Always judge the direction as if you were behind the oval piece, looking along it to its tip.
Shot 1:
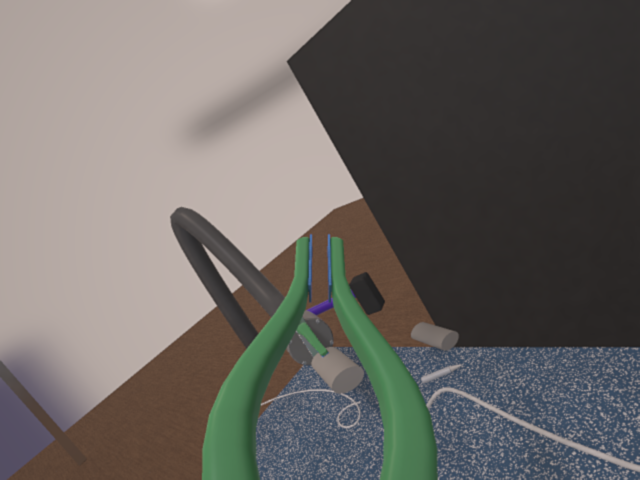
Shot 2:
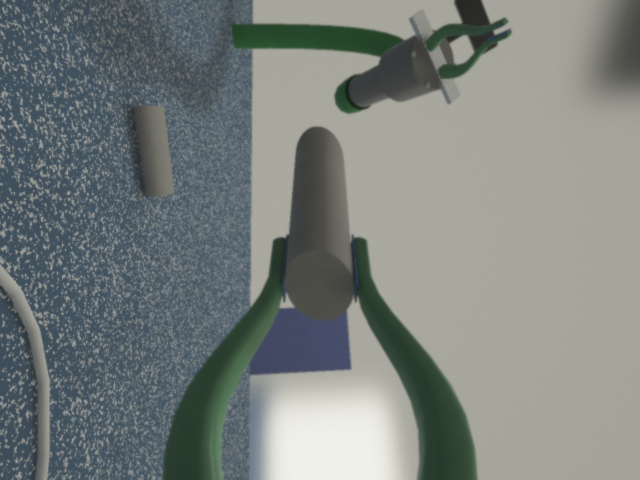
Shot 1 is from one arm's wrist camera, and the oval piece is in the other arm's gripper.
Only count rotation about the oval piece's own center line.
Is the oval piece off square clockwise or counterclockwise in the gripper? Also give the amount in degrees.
counterclockwise, 6°
